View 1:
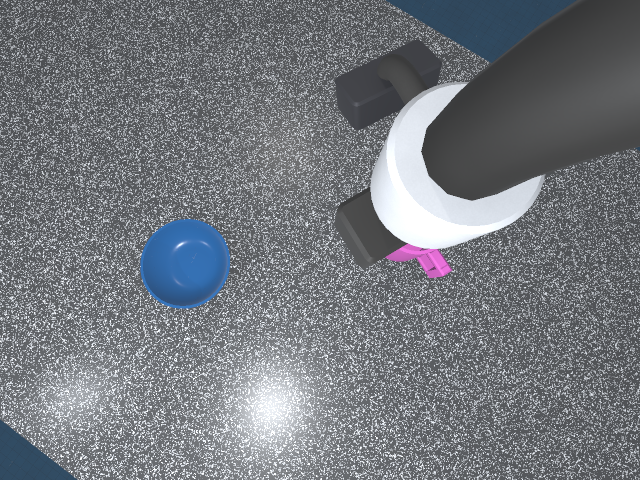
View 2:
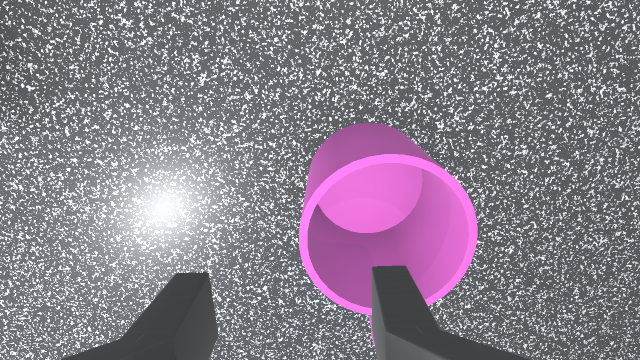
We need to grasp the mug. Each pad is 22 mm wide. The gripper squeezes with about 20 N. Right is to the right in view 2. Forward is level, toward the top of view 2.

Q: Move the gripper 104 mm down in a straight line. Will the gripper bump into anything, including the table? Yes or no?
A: Yes
